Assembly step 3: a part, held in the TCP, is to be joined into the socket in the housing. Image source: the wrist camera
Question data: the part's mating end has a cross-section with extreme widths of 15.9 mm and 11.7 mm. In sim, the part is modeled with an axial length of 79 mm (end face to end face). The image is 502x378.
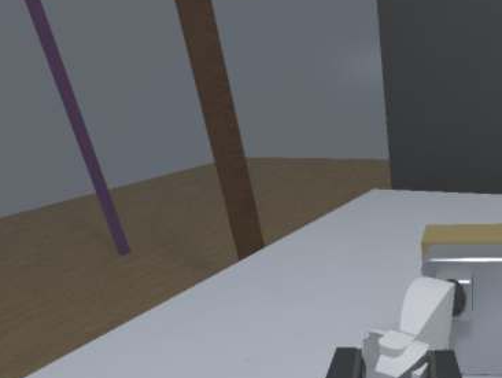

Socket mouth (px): (453, 301)
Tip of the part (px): (452, 292)
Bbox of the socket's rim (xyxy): [441, 287, 465, 315]
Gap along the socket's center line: 1.9 mm
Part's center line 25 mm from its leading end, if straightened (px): (450, 317)
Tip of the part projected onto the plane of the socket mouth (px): (452, 290)
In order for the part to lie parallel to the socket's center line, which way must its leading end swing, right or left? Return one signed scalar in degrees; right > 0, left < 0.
-16
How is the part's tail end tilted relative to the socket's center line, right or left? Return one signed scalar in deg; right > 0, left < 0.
-16
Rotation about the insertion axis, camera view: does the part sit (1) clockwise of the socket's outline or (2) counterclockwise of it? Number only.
1
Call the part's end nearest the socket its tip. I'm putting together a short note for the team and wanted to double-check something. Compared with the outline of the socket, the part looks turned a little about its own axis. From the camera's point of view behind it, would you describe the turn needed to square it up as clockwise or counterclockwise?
Counterclockwise
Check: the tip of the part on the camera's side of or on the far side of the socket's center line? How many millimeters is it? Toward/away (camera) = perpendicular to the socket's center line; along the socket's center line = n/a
6.2 mm to the camera's side
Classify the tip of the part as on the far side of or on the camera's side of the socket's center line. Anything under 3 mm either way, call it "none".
Camera's side
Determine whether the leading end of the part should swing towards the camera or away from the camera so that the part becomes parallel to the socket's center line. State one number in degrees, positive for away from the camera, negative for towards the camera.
1
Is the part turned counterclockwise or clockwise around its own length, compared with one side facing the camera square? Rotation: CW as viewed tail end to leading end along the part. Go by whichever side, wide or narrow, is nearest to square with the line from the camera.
Counterclockwise
